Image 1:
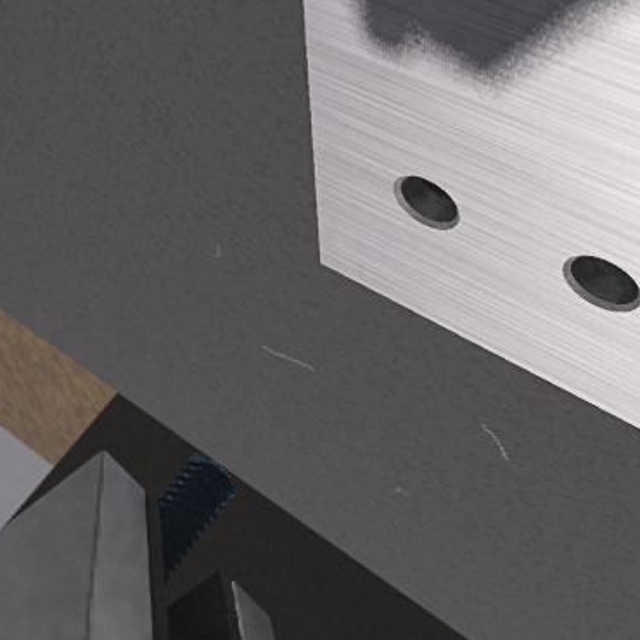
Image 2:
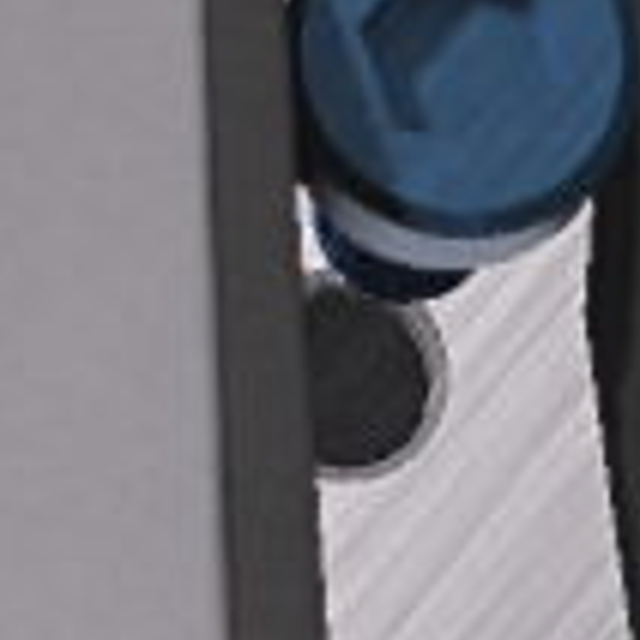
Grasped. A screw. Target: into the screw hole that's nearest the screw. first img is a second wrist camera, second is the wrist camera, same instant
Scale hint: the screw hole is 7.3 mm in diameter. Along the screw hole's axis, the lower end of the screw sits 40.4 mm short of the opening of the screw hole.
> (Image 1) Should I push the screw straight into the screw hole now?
Yes. It's lined up and straight, so slide it straight in.

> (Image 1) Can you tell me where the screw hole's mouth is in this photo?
(425, 203)

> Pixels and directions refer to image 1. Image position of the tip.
(215, 471)

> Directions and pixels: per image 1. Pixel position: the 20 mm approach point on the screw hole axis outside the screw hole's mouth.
(327, 328)

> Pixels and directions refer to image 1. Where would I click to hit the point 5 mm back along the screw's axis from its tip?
(186, 509)

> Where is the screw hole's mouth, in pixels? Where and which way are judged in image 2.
(344, 372)

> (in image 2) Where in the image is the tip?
(402, 210)

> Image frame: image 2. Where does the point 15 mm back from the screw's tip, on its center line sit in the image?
(434, 123)

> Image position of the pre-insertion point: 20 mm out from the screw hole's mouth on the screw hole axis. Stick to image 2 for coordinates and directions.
(371, 305)

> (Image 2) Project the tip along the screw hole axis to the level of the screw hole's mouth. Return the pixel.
(342, 369)

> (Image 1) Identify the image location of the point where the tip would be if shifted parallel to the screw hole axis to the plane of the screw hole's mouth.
(425, 203)
